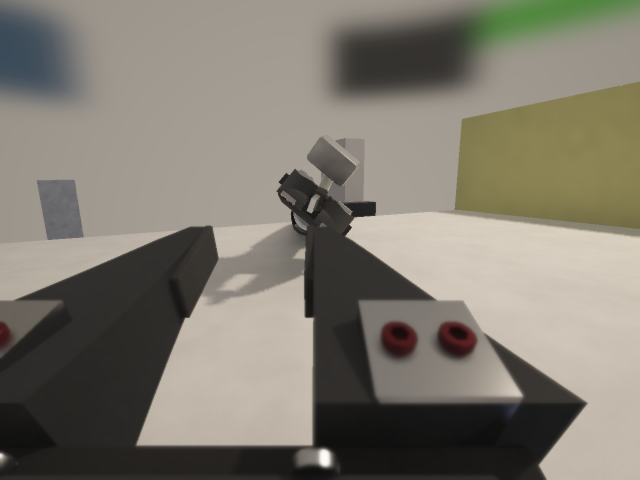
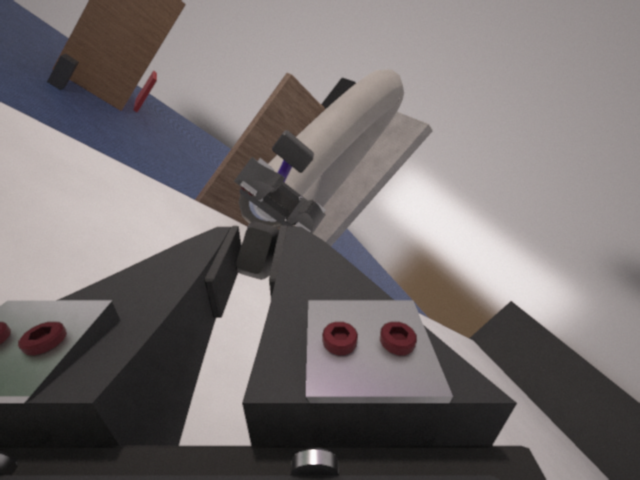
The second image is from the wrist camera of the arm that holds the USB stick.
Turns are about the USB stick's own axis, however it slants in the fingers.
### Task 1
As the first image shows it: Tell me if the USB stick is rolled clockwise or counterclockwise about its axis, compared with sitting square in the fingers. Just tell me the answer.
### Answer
counterclockwise

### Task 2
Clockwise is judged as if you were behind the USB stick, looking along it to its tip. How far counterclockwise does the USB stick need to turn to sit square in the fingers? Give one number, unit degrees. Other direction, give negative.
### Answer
16

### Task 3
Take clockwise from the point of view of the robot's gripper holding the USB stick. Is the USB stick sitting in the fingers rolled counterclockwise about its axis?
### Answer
no

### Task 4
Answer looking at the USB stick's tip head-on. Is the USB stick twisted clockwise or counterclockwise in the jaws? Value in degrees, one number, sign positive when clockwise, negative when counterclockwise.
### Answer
-16
